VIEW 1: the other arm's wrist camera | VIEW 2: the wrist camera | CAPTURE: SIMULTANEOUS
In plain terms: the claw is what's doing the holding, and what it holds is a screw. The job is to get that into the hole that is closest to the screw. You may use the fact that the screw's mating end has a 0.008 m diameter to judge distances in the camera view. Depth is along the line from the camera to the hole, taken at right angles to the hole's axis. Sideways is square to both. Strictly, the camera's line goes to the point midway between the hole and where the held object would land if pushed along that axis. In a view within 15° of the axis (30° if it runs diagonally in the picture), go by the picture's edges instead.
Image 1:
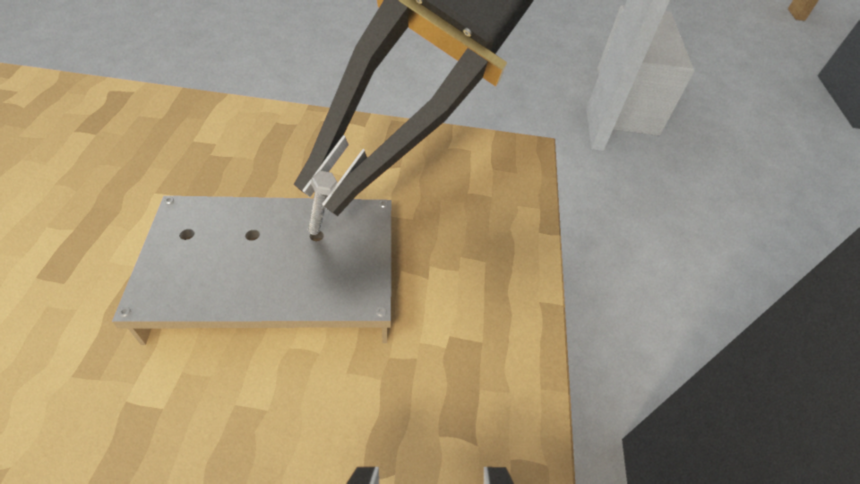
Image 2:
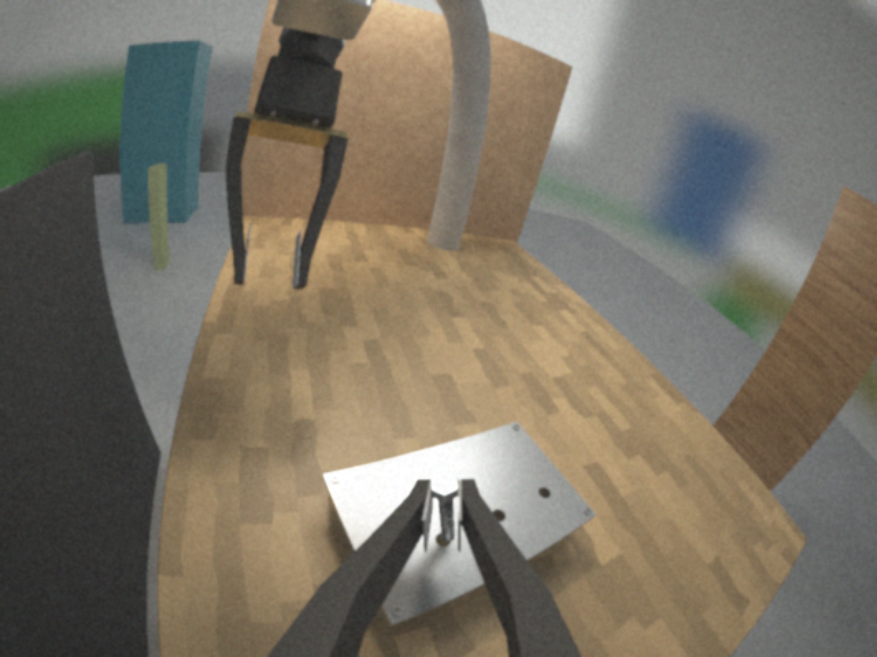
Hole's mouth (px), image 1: [316, 235]
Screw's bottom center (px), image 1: [313, 229]
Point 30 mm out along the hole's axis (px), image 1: [311, 204]
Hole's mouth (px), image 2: [443, 539]
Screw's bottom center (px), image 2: [448, 536]
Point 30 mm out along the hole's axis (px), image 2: [456, 516]
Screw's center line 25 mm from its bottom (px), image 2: [446, 515]
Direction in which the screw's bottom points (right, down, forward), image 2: [0.04, 0.86, 0.50]
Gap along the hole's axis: 5.1 mm
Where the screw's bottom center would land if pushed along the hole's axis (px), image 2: [446, 540]
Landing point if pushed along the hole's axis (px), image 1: [314, 234]
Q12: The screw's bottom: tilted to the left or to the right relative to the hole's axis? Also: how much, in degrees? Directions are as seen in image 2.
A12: Right, 15°
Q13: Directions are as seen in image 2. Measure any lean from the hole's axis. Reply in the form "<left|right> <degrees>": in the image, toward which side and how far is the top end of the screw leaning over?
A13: left 15
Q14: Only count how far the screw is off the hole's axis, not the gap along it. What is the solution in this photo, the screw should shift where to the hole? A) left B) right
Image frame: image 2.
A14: A
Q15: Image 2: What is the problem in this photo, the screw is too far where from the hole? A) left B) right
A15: B
